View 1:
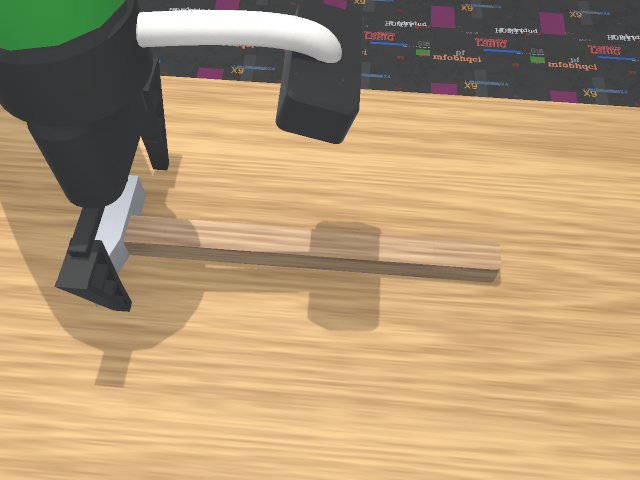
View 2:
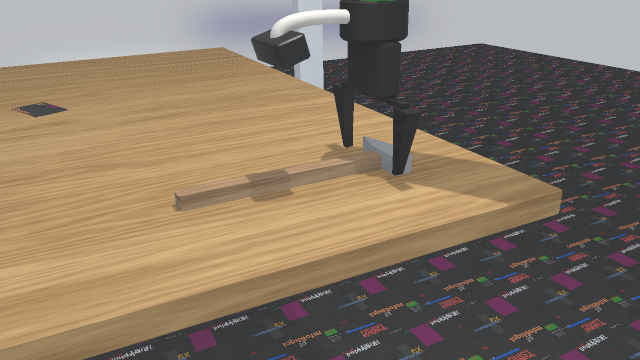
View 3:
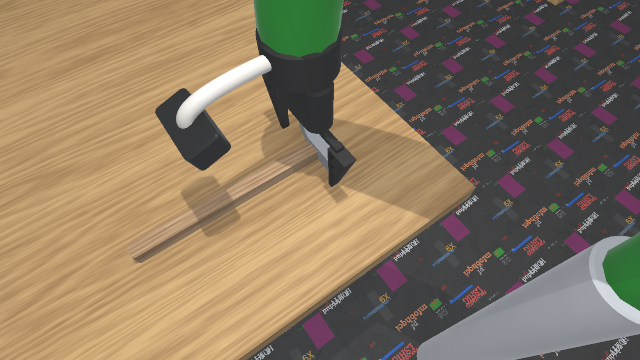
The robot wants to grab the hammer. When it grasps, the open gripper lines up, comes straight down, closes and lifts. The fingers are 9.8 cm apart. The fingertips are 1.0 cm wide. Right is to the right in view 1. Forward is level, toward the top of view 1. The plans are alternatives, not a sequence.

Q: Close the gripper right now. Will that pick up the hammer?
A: Yes

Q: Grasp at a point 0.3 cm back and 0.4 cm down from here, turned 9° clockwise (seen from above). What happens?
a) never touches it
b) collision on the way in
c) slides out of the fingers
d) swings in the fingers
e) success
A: e

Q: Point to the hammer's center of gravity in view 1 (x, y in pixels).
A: (143, 230)

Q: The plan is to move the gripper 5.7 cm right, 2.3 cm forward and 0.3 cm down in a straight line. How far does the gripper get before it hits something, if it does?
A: All the way

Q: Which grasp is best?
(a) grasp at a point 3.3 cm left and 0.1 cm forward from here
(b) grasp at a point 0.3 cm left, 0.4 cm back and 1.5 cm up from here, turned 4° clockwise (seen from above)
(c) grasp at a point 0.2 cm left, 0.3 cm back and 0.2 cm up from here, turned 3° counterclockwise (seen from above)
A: (c)

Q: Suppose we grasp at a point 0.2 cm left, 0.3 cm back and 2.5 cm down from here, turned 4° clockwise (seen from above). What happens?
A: A finger hits the table on the way in.
